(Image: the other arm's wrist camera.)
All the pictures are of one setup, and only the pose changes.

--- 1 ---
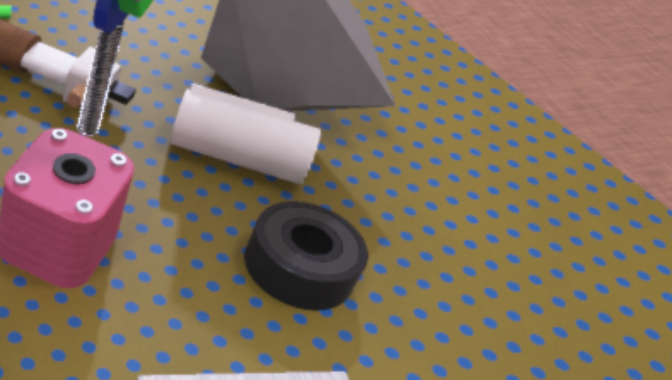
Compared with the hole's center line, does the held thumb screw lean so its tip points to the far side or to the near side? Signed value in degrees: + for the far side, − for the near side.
-4

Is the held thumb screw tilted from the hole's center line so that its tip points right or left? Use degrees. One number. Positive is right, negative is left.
-1

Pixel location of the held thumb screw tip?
x=87, y=130

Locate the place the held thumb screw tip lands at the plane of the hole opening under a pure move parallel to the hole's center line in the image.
x=80, y=161

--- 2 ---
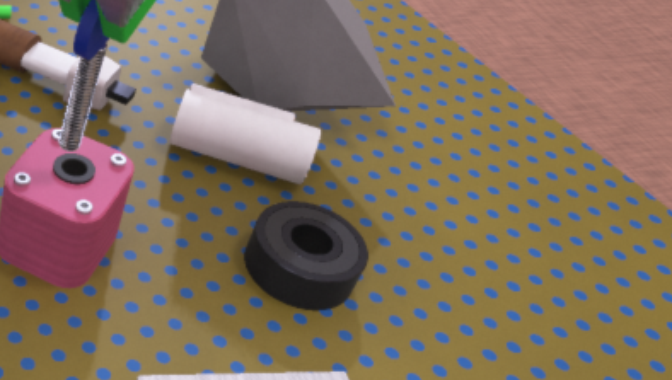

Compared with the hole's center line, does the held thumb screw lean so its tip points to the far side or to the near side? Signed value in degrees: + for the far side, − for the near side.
+3

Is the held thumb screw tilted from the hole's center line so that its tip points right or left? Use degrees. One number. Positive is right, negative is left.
-3

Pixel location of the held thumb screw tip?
x=69, y=144

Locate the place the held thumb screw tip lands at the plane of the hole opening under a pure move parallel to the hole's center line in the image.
x=62, y=176
